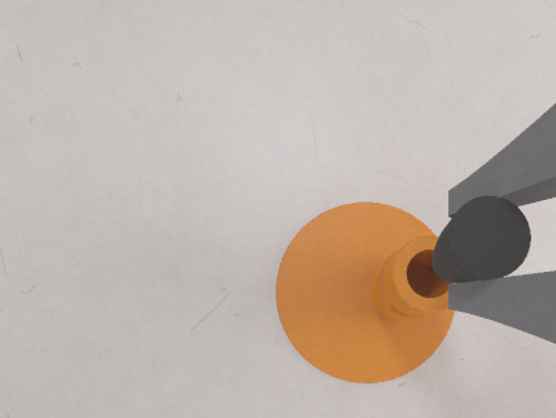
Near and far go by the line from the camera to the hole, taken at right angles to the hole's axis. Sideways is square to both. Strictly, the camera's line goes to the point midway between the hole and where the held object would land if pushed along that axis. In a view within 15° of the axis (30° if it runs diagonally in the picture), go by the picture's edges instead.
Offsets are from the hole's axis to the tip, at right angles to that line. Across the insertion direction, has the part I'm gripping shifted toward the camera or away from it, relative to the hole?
It has shifted away from the camera.
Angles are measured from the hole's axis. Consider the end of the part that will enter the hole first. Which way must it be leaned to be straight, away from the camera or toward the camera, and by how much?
Toward the camera, 2°
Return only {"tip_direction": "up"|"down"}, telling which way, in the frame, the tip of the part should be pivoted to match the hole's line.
{"tip_direction": "up"}
